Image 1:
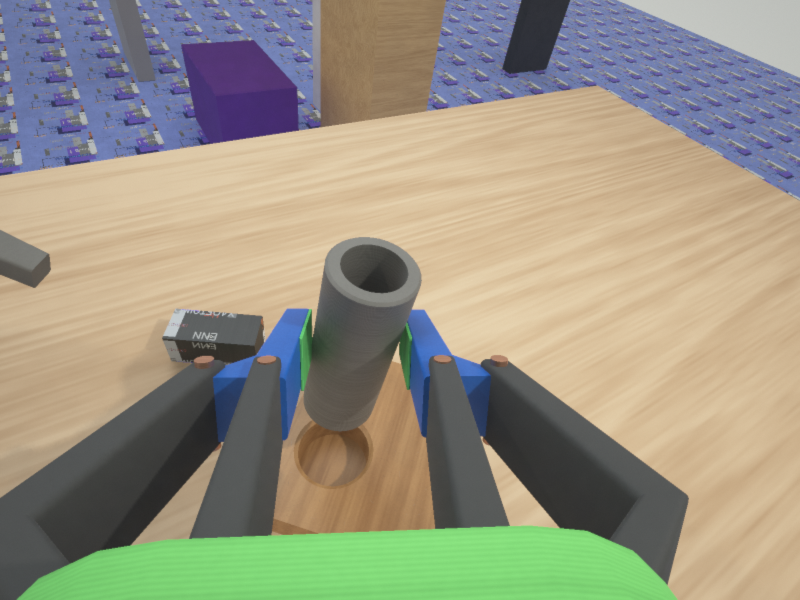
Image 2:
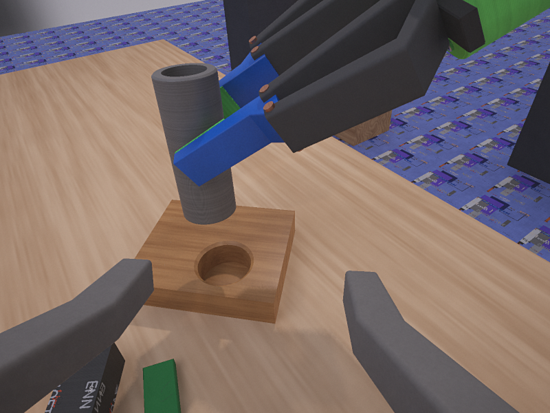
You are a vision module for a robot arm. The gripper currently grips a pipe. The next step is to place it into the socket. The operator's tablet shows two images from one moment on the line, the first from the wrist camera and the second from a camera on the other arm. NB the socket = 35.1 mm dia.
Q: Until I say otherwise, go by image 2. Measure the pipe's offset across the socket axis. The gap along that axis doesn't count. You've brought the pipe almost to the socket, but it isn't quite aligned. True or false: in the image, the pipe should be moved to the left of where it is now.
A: False
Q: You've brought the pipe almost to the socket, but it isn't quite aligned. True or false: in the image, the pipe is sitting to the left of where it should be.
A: True
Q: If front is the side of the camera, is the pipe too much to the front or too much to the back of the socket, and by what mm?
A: Too much to the back, 1 mm.
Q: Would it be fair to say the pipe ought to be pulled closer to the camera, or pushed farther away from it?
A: pulled
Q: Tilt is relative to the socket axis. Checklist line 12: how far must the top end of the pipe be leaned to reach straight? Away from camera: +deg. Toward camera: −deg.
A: -6°
